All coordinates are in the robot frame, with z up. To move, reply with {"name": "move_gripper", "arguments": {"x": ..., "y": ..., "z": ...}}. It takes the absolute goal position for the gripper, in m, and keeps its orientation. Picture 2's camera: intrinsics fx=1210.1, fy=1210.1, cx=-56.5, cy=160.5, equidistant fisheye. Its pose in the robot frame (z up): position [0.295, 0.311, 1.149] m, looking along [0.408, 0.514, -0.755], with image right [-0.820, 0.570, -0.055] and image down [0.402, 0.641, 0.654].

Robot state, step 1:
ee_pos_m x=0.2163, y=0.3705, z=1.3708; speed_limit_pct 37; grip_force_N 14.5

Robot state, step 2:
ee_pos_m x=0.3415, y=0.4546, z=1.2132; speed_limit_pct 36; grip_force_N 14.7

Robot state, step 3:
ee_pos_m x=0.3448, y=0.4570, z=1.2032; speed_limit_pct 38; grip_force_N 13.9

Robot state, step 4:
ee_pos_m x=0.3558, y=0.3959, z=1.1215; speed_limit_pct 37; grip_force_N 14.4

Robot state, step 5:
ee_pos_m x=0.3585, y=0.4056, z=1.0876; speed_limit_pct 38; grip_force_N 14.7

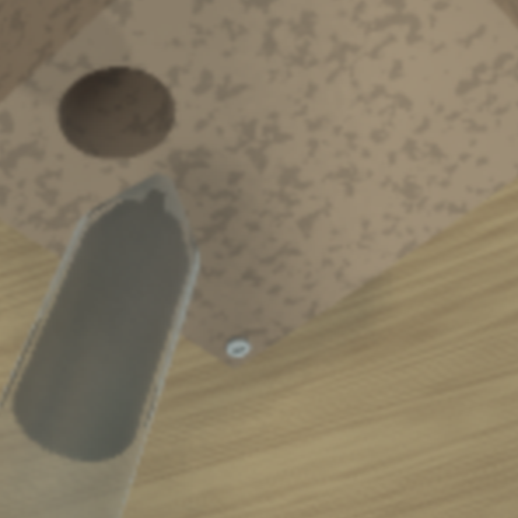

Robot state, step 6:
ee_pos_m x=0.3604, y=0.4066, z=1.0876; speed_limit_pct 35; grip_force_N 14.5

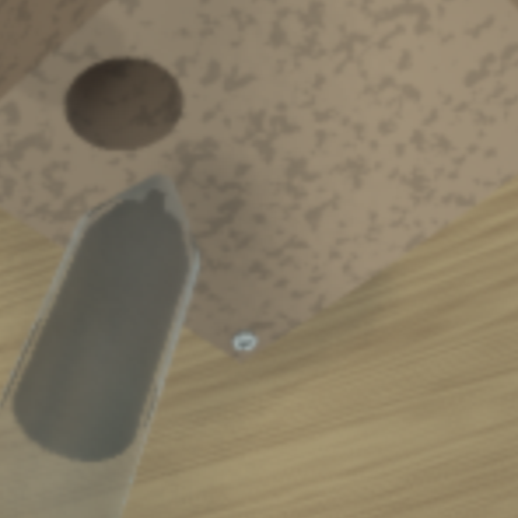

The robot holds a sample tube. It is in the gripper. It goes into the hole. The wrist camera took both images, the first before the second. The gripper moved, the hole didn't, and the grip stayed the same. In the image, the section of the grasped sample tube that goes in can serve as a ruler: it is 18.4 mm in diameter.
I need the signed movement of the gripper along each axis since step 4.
x=0.0046, y=0.0107, z=-0.0339
